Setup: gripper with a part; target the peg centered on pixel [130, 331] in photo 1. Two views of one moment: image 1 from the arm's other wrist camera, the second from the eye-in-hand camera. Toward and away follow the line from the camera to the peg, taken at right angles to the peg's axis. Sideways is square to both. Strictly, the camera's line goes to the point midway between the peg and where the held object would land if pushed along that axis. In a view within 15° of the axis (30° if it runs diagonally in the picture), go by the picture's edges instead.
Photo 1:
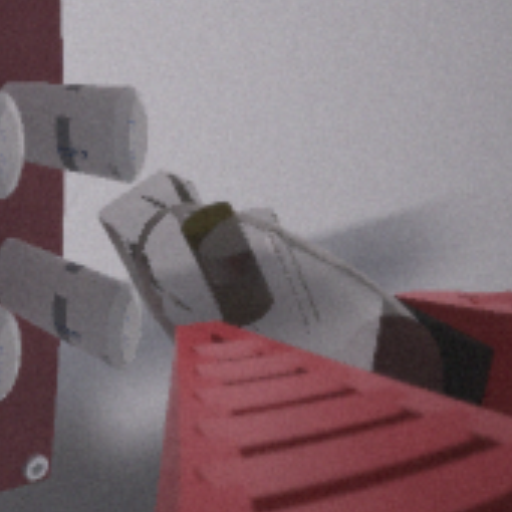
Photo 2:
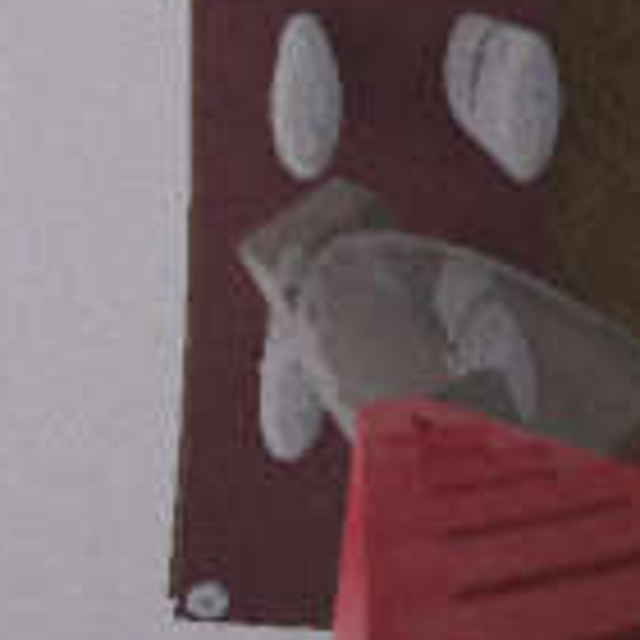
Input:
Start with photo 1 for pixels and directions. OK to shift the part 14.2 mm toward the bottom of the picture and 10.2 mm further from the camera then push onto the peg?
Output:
No. Swing the part's back end 9 degrees toward the top of the picture and 17 degrees further from the camera, pivoting on its leading end. Roll it 30 degrees clockwise, as seen from its back end. Then make that move, and push it straight on.
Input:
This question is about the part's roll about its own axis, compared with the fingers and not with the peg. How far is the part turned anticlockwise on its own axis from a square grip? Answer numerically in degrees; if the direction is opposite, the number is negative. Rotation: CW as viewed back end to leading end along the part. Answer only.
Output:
30
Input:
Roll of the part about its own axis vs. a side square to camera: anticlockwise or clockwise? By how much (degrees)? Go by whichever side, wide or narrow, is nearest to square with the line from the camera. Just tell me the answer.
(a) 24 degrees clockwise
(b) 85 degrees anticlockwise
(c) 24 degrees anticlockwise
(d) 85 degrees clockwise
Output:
a
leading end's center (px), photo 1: (158, 245)
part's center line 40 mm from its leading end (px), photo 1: (290, 339)
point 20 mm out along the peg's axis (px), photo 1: (211, 368)
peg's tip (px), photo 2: (306, 108)
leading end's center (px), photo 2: (331, 292)
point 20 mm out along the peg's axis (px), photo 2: (308, 137)
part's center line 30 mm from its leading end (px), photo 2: (466, 392)
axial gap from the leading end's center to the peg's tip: 9.3 mm
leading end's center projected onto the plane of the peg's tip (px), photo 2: (329, 268)
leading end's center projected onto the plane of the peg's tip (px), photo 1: (121, 234)
